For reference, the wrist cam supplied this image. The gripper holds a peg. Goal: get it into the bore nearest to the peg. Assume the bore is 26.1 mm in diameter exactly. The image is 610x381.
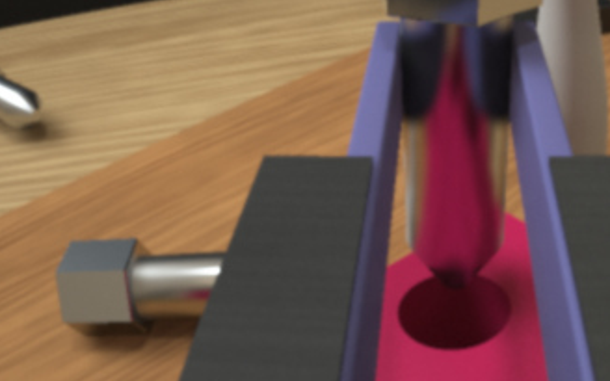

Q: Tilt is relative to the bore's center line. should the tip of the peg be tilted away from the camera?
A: yes
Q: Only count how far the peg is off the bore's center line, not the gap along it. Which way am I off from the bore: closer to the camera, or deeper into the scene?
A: Deeper into the scene.
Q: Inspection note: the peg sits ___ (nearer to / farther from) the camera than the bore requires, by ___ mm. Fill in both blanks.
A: Farther from, 5.6 mm
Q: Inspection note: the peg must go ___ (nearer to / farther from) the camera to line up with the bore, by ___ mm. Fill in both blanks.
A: Nearer to, 5.6 mm
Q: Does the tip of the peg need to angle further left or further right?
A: Further right
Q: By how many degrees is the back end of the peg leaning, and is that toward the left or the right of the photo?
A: 3.8°, toward the right.
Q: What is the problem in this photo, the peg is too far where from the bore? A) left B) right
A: B
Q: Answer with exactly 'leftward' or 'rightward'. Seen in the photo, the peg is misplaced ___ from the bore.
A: rightward
